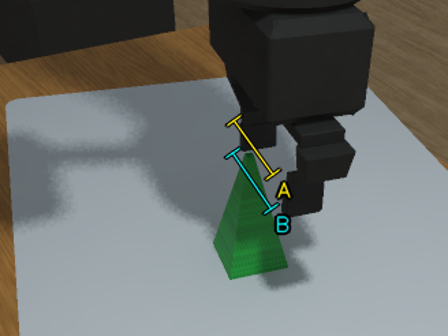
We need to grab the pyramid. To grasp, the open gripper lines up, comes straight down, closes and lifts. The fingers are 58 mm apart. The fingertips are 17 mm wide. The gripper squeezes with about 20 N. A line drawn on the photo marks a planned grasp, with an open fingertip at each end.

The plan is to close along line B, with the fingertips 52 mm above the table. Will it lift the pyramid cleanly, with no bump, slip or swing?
Yes.
